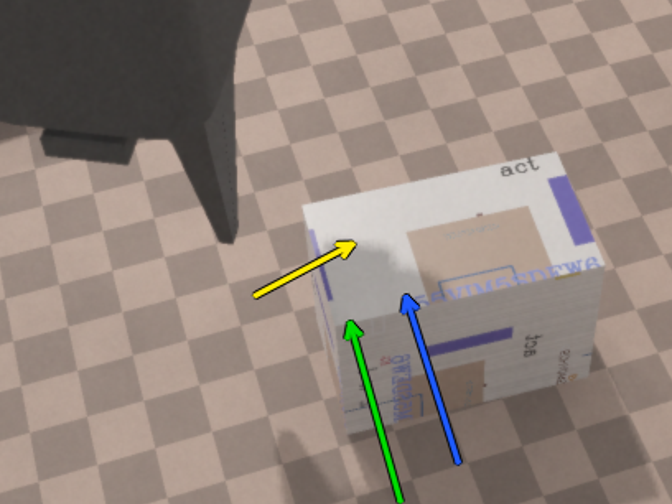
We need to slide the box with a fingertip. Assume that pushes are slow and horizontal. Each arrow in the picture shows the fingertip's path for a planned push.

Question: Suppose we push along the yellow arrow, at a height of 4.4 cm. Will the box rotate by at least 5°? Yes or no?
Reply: Yes

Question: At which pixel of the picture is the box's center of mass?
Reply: [450, 294]

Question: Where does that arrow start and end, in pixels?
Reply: From [255, 295] to [352, 244]
